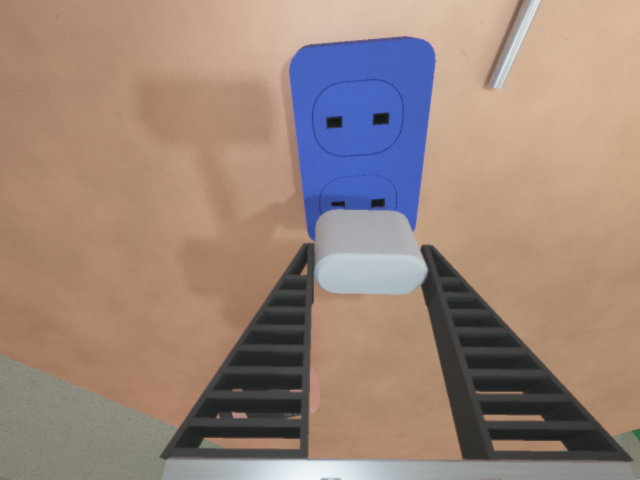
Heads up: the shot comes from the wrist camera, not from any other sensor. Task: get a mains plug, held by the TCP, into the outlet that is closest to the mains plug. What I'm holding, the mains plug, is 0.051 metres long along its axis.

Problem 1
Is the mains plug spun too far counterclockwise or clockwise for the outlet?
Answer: Clockwise
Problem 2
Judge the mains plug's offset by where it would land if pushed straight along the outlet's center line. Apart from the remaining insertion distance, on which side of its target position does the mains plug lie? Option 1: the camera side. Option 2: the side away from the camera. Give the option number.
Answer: 1
